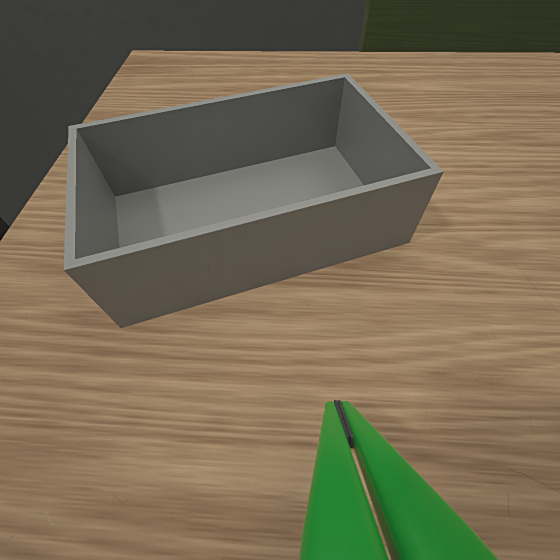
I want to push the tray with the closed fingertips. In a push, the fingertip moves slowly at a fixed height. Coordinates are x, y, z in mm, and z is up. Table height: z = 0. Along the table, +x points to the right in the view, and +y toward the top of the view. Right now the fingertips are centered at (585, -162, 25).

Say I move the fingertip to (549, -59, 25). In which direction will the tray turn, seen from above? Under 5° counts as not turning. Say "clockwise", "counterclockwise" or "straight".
straight

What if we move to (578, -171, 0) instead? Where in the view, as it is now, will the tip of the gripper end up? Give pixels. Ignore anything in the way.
(314, 440)

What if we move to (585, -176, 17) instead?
(339, 448)

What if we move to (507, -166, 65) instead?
(59, 384)

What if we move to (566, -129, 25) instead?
(285, 322)

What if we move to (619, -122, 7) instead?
(395, 326)
